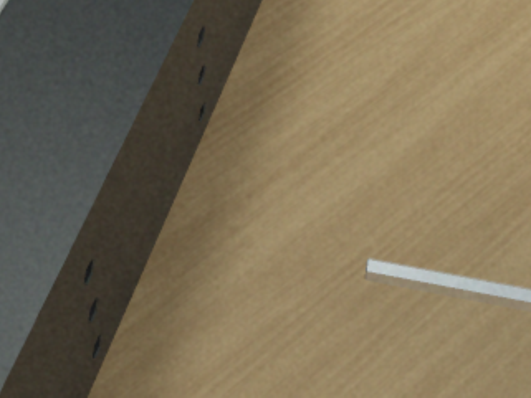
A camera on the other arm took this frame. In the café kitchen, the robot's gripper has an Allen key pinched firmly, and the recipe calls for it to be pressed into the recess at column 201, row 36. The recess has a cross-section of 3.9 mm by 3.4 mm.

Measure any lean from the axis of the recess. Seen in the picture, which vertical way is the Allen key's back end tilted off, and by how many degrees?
Up, 5.5°
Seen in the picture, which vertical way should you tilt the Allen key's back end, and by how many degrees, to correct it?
Down, 5.5°
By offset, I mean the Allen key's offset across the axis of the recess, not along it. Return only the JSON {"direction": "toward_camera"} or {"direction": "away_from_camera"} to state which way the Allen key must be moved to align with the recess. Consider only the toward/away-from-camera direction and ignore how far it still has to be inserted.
{"direction": "away_from_camera"}
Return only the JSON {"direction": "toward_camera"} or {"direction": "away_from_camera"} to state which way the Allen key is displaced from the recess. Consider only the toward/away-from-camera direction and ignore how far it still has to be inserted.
{"direction": "toward_camera"}
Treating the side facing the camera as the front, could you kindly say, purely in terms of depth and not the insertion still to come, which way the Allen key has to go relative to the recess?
Toward the back
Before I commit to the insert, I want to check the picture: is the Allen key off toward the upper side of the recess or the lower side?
It's off toward the lower side in the picture.
